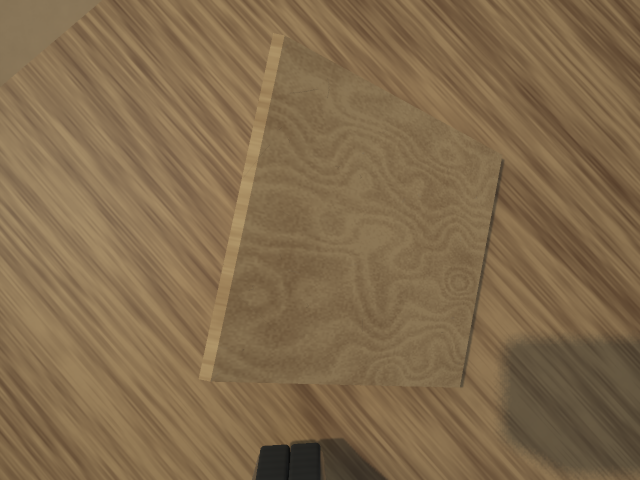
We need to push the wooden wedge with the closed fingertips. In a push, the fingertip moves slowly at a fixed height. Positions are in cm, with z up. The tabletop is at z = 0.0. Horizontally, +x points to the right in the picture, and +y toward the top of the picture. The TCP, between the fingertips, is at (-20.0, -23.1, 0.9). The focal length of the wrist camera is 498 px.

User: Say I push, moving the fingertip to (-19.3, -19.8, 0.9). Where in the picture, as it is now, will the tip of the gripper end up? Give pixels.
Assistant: (322, 331)

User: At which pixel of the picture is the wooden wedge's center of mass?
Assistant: (343, 237)

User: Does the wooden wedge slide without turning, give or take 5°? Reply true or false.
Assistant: true
